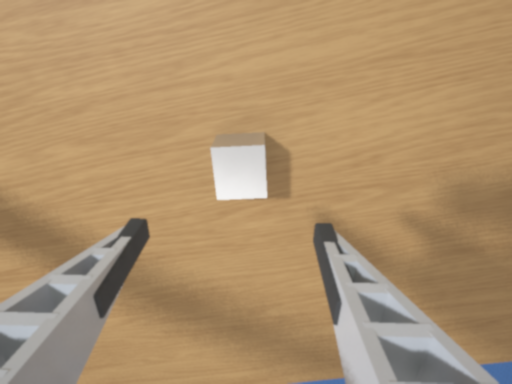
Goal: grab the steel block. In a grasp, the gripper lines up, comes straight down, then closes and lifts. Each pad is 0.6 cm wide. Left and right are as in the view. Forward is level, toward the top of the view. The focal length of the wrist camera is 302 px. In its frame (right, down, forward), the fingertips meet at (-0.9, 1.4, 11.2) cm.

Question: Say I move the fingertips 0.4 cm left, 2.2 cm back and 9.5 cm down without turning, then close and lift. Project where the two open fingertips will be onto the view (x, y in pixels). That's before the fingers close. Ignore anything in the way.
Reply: (194, 176) and (283, 178)

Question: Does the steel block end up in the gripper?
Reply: No.

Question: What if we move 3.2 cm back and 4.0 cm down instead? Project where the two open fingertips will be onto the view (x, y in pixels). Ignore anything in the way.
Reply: (183, 235) and (297, 238)

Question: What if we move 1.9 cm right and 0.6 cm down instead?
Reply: (203, 219) and (360, 223)
